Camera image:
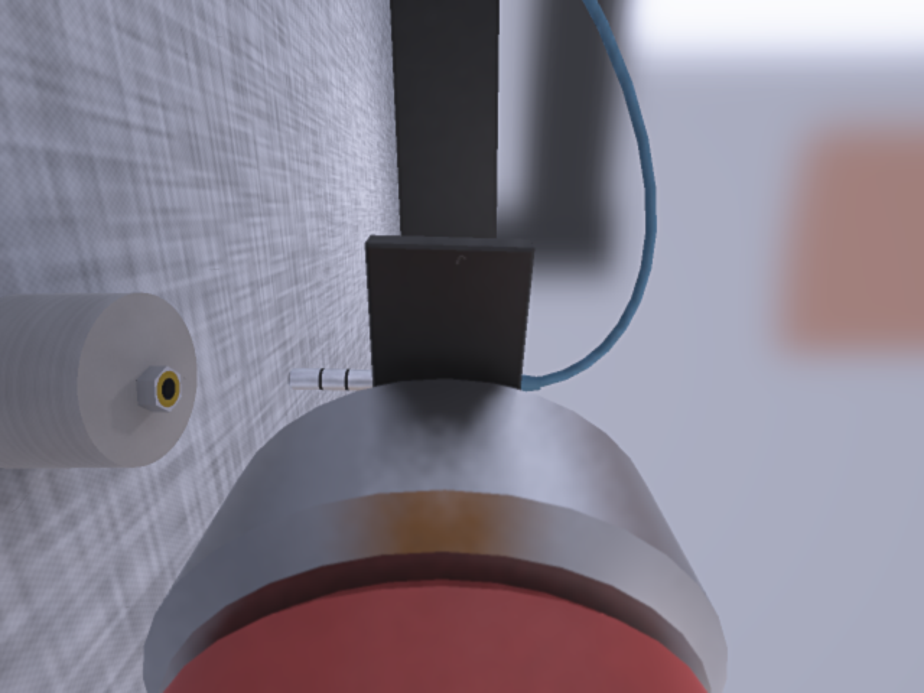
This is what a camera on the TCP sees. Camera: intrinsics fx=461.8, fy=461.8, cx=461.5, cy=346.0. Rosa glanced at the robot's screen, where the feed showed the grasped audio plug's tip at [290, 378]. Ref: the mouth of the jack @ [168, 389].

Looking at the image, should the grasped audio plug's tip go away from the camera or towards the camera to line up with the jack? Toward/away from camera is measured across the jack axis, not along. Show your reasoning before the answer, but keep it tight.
Tip at [290, 378], jack at [168, 389]
Gap along the axis ≈ 36.9 mm
Pushed straight in, it lands at [165, 379]
Its miss has a component of 3.9 px towards the camera
Scale that way ≈ 2.14 px/mm
Offset = 3.9 / 2.14 = 1.8 mm
=> Away

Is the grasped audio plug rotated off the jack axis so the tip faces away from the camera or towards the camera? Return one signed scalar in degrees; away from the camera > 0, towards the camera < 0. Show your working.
Tip at [290, 378]
20 mm back along its center line: [358, 380]
If it were straight, that would be at [358, 377]
The difference has a component of 0.5 px away from the camera
At about 0.75 px/mm, that's 0.5 / 0.75 = 0.7 mm
Its rear end leans asin(0.7 / 20) = 2° that way, so its tip points towards the camera
=> -2

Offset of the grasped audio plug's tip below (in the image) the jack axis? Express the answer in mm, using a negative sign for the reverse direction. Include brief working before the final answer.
Tip at [290, 378], jack at [168, 389]
Gap along the axis ≈ 36.9 mm
Pushed straight in, it lands at [165, 379]
Its miss has a component of 9.2 px up in the image
Scale that way ≈ 3.39 px/mm
Offset = 9.2 / 3.39 = 2.7 mm
=> -2.7
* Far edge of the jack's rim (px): [175, 388]
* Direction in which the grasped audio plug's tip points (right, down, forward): [-1.00, -0.02, -0.03]
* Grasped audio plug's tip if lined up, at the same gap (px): [292, 387]
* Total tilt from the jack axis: 2 degrees
